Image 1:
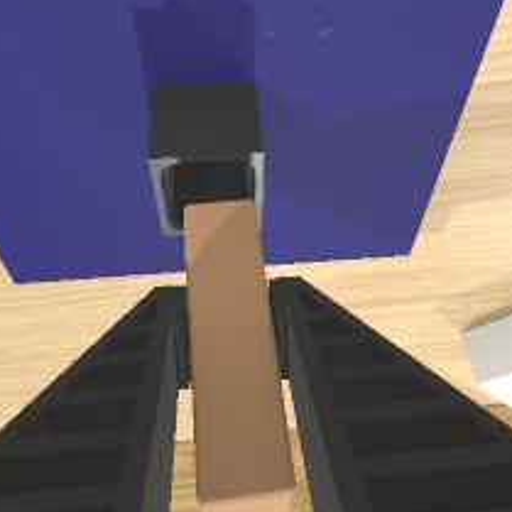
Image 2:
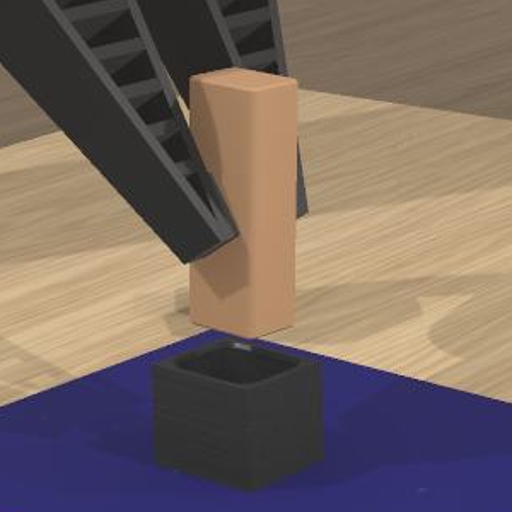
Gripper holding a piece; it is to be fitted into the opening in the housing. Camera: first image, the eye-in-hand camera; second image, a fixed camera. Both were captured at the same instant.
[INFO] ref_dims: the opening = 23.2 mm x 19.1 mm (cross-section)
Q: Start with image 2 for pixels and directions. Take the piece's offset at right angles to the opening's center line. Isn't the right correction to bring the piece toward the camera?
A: Yes

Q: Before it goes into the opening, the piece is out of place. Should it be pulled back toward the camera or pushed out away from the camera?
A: Pulled back

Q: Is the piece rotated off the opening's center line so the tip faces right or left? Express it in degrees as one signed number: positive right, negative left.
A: -2

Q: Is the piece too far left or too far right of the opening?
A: right
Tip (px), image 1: (220, 226)
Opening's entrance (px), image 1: (210, 197)
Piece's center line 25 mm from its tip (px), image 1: (230, 333)
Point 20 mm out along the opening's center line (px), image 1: (212, 273)
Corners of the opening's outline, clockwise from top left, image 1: (162, 166), (251, 161), (251, 224), (172, 229)
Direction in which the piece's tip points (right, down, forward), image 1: [-0.14, -0.76, 0.64]
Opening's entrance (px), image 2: (236, 362)
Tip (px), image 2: (241, 324)
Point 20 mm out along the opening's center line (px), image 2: (233, 275)
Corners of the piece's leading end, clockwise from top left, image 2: (189, 323), (232, 309), (293, 326), (251, 340)
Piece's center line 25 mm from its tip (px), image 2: (242, 214)
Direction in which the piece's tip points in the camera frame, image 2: [-0.02, 0.95, 0.30]
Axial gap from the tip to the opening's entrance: 8 mm
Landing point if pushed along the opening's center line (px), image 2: (242, 360)
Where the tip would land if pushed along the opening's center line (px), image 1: (219, 197)
